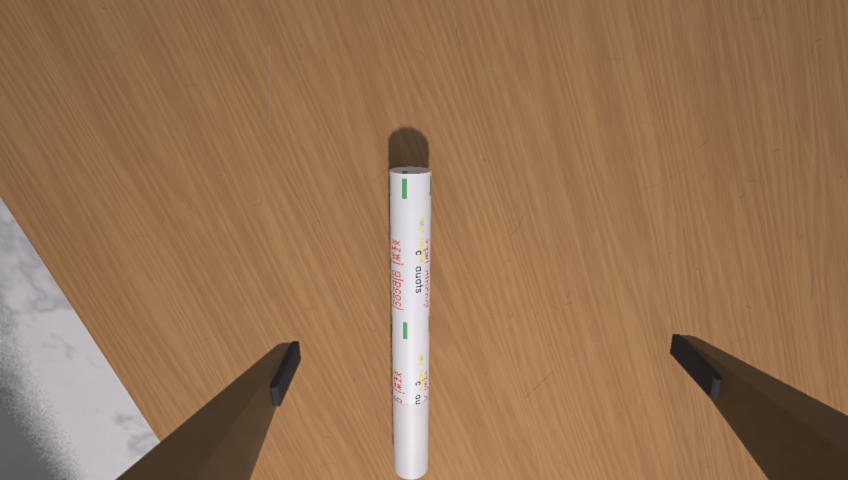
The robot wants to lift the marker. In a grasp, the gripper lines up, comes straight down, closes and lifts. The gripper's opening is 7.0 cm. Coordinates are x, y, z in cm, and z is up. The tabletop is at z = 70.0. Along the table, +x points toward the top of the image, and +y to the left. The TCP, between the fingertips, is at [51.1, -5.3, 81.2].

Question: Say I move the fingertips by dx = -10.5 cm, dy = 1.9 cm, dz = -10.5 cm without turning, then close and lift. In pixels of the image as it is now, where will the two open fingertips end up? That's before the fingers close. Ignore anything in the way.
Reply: [333, 430] and [485, 428]

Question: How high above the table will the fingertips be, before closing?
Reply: 0.8 cm

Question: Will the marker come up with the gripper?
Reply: Yes.

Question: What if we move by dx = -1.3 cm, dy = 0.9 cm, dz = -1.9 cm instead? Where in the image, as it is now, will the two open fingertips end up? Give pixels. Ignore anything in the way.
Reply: [286, 355] and [585, 350]

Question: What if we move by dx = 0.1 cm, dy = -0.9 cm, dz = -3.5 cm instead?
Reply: [369, 274] and [642, 268]

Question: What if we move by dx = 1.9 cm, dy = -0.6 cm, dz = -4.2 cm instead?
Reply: [356, 201] and [627, 195]

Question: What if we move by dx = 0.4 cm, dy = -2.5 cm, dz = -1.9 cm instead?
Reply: [431, 291] and [745, 285]
